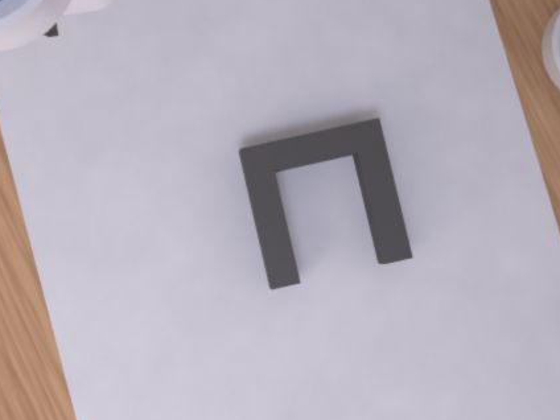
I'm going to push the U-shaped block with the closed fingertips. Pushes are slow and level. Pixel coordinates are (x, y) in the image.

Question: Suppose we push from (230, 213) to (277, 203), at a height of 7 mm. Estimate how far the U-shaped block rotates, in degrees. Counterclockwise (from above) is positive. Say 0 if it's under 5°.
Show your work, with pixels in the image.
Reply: In the image, it goes mostly right.
The center of mass is at (320, 191).
The push's line passes through the center of mass.
Pushing right, through the center of mass, slides it with almost no turn.
Answer: 0
